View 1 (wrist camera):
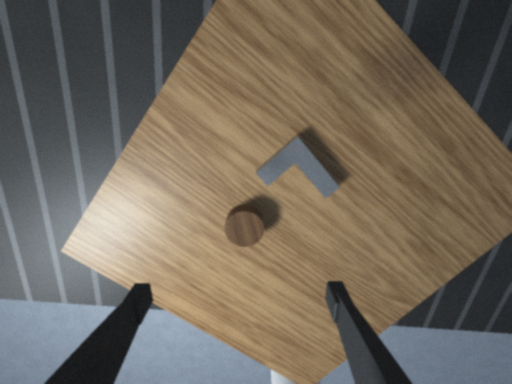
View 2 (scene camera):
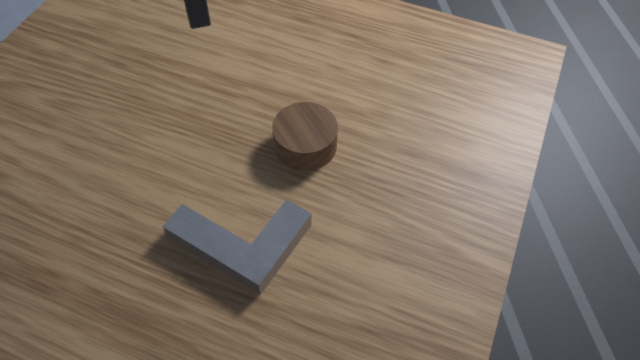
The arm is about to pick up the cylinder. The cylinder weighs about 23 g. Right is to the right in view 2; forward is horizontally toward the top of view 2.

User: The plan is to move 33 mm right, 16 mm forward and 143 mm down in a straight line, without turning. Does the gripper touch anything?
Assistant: No.
